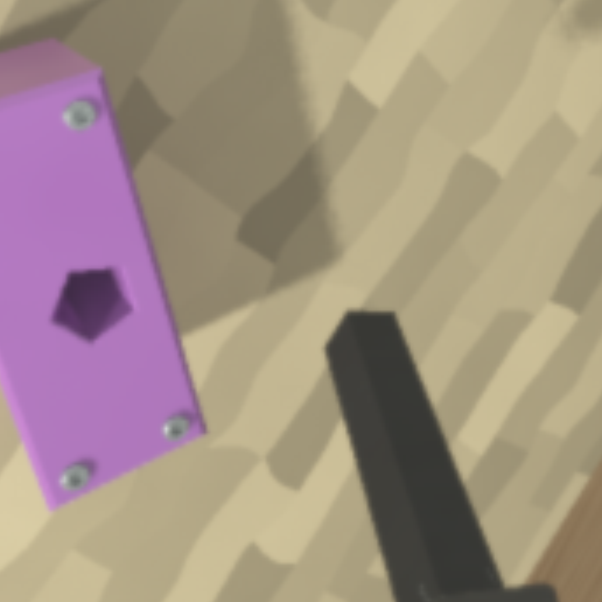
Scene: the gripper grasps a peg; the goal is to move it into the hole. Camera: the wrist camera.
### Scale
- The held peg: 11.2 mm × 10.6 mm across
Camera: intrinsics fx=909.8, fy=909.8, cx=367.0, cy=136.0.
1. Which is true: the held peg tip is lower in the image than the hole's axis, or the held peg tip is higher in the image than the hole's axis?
Higher
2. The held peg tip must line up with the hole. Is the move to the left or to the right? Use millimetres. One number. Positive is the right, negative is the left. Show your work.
Tip at (364, 337), hole at (95, 303)
Gap along the axis ≈ 37.1 mm
Pushed straight in, it lands at (257, 250)
Its miss has a component of 166.6 px to the right
Scale that way ≈ 5.88 px/mm
Offset = 166.6 / 5.88 = 28.3 mm
Answer: -28.3
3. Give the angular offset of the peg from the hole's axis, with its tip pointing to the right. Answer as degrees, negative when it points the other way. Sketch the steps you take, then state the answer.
Tip at (364, 337)
30 mm back along its center line: (423, 511)
If it were straight, that would be at (497, 446)
The difference has a component of 65.8 px to the left
At about 7.72 px/mm, that's 65.8 / 7.72 = 8.5 mm
Its rear end leans asin(8.5 / 30) = 16° that way, so its tip points to the right
Answer: +16
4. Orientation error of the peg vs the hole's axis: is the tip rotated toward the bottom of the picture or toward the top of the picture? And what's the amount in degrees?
13° up
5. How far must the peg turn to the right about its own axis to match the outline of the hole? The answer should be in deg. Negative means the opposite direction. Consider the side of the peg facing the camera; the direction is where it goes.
0
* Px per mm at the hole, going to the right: 6.4
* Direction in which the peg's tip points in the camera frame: [-0.23, -0.46, 0.86]
